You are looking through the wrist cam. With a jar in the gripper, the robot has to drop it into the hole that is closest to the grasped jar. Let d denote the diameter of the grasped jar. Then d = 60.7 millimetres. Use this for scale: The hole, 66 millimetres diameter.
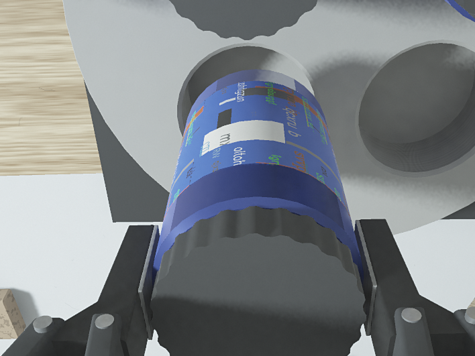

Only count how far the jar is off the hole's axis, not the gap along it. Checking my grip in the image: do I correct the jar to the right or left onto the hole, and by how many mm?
Left, 3.3 mm
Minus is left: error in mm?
3.3 mm
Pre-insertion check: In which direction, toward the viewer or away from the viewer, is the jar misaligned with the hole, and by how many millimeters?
Toward the viewer, 5.3 mm
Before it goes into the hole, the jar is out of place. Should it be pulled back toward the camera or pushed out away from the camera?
Pushed out
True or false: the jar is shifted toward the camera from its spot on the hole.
True
